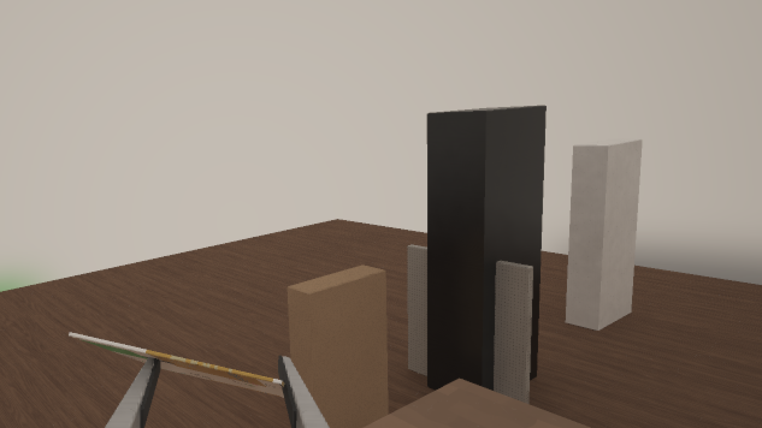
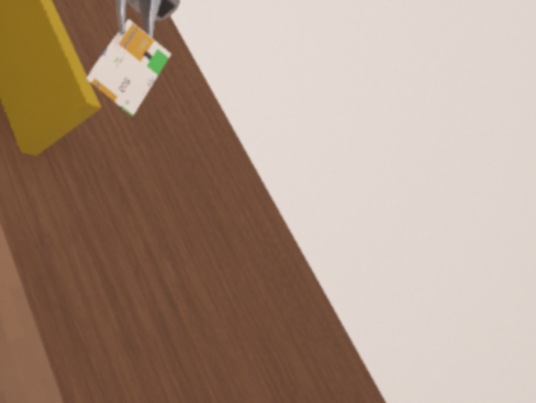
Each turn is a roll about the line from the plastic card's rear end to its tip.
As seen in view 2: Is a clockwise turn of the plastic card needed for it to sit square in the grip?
yes
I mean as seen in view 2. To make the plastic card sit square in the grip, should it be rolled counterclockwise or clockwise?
clockwise
